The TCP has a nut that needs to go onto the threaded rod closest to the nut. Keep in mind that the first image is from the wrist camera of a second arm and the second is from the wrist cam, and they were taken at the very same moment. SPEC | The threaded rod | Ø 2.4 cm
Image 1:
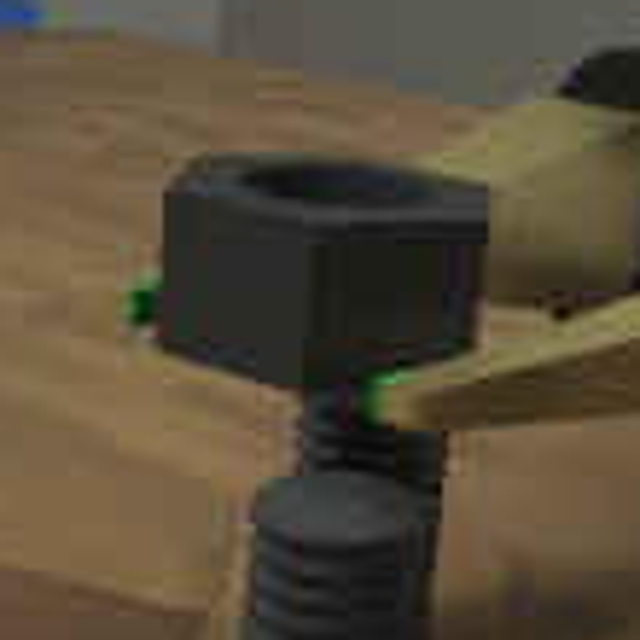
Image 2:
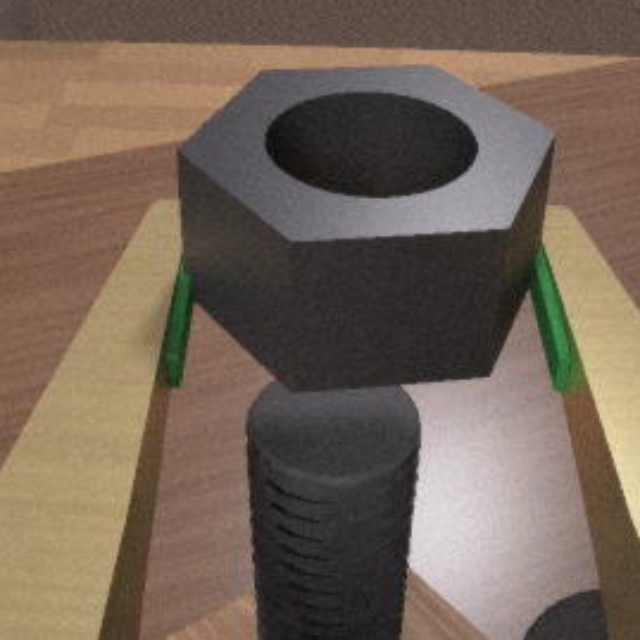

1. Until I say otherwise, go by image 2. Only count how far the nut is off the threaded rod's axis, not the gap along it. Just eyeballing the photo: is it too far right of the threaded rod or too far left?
It's too far right.

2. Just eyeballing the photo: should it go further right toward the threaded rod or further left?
It should go further left.

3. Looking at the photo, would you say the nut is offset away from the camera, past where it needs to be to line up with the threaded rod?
Yes
